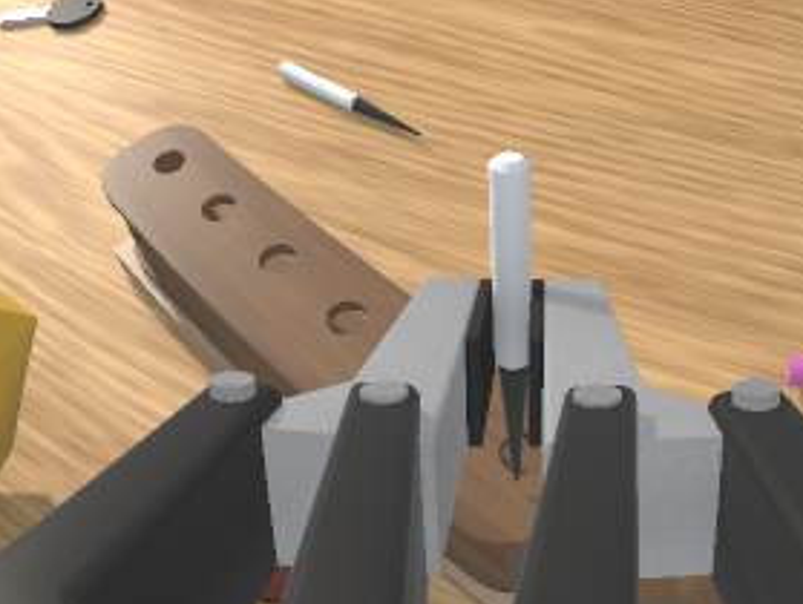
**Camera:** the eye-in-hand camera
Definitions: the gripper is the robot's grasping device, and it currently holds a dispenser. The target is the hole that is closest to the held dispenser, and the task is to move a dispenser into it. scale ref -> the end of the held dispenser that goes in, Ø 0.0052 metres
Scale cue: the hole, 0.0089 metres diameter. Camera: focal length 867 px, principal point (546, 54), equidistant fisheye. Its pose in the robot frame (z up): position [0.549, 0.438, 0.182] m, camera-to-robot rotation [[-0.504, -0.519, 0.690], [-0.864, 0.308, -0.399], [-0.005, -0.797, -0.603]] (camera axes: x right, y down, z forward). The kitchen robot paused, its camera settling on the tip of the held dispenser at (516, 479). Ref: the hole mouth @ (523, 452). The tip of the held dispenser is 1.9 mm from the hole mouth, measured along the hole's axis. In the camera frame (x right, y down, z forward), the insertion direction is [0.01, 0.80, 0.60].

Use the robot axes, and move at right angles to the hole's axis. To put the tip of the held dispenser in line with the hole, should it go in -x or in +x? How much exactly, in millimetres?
+x, 5 mm
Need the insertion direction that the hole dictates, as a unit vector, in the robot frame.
[0.00, 0.00, -1.00]
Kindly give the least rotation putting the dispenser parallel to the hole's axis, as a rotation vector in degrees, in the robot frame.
[-10, -17, 0]
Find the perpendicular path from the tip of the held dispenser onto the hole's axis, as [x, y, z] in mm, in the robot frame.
[4.9, -4.0, 0.0]
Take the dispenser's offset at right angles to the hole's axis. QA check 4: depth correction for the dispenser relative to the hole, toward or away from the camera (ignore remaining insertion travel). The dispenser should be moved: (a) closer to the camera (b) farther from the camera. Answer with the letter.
b
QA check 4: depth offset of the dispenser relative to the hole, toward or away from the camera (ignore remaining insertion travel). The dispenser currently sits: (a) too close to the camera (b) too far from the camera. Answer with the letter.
a
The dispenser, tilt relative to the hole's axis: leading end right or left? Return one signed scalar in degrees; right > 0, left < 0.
-2
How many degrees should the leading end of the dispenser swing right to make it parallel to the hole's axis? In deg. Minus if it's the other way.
2
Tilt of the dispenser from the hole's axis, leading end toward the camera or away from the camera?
Toward
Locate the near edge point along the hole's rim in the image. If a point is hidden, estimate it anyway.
(524, 474)
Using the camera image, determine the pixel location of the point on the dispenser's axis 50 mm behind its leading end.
(510, 236)
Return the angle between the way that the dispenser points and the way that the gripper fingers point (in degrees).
73 degrees
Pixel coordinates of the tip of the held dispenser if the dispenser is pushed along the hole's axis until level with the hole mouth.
(516, 483)
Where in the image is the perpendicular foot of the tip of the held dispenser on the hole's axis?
(522, 448)
